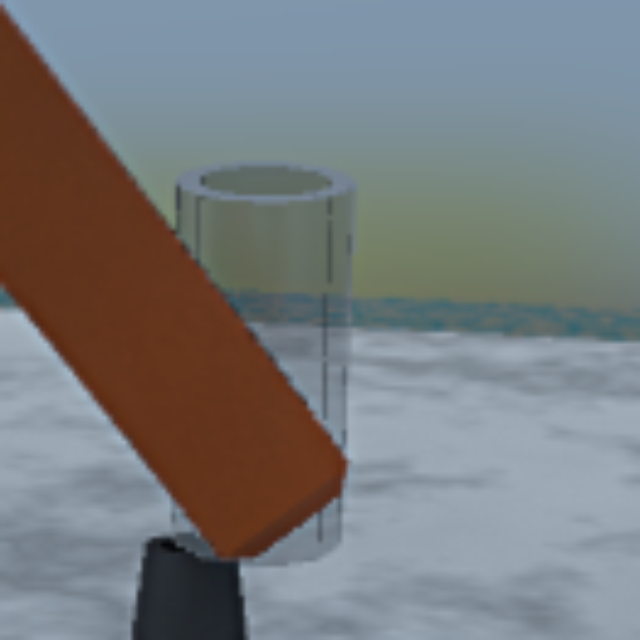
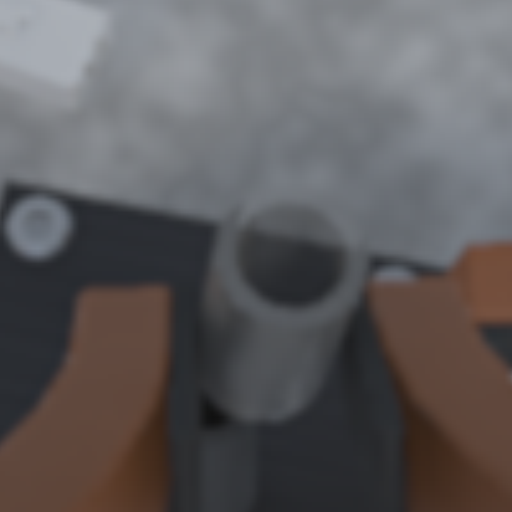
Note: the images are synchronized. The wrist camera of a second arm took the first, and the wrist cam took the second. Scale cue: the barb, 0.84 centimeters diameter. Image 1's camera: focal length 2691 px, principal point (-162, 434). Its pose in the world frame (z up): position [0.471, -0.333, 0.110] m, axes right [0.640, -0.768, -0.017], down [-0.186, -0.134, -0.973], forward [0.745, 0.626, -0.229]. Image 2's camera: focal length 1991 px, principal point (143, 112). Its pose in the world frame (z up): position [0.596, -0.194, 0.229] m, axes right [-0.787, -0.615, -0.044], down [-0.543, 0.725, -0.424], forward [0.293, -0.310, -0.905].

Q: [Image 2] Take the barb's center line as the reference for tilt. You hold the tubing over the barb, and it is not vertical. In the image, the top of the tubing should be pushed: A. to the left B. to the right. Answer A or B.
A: A
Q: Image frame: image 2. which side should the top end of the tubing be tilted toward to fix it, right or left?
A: left
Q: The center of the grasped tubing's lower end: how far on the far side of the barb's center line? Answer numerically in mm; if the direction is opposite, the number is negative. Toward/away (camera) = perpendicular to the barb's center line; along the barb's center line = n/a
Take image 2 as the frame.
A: 4.1
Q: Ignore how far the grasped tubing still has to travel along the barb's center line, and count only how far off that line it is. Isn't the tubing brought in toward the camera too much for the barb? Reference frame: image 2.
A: No
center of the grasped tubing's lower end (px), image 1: (255, 537)
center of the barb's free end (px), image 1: (190, 545)
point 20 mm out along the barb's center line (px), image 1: (194, 268)
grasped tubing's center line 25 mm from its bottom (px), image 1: (265, 186)
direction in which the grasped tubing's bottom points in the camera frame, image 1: [0.02, 0.95, 0.32]
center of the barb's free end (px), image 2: (209, 407)
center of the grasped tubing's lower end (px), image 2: (259, 356)
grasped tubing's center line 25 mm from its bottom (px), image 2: (291, 256)
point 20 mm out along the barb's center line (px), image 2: (206, 335)
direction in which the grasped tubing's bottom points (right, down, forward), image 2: [-0.05, 0.42, 0.91]
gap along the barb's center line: 1.8 mm
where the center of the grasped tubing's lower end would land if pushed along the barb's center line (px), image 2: (258, 363)
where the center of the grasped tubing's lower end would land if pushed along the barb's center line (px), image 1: (255, 562)
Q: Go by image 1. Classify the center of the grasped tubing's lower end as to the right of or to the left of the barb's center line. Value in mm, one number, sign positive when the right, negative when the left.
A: 4.5
